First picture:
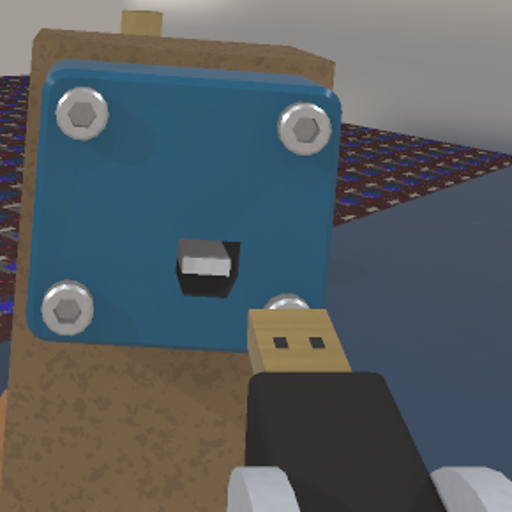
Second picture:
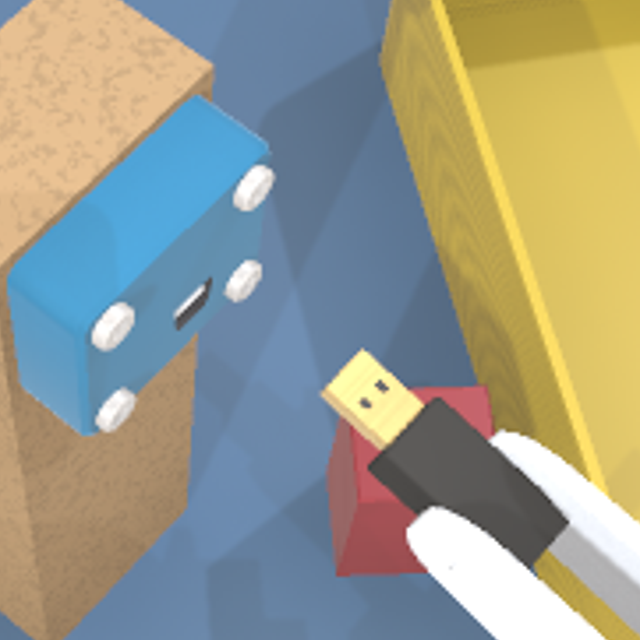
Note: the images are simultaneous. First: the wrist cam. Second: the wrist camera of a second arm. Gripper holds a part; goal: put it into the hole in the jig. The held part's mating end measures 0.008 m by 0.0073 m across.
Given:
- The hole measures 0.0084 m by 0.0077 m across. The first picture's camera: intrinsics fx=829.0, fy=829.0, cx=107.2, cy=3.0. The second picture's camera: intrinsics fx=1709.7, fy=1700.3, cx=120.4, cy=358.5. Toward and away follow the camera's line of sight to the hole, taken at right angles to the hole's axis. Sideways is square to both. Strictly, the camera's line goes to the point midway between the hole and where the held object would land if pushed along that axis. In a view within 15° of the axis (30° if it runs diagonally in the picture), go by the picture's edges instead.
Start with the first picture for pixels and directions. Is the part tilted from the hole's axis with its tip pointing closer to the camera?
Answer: yes
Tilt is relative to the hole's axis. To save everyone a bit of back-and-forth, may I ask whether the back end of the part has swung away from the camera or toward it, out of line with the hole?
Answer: Away
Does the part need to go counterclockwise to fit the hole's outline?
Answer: No
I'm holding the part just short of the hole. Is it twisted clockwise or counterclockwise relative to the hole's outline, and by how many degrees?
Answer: Counterclockwise, 4 degrees.
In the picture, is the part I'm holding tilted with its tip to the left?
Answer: No
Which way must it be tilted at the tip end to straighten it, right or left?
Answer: left
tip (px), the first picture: (284, 337)
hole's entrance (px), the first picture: (207, 268)
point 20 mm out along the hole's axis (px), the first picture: (234, 333)
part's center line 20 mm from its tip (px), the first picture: (335, 494)
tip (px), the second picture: (338, 374)
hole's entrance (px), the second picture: (192, 305)
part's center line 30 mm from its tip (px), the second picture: (495, 518)
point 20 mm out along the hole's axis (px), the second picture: (298, 385)
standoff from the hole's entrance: 23.5 mm
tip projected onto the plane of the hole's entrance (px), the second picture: (213, 281)
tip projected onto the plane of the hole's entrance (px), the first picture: (242, 260)
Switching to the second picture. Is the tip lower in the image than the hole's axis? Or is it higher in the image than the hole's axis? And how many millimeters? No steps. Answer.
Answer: higher, 4.7 mm
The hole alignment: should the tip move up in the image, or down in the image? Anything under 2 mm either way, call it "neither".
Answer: down
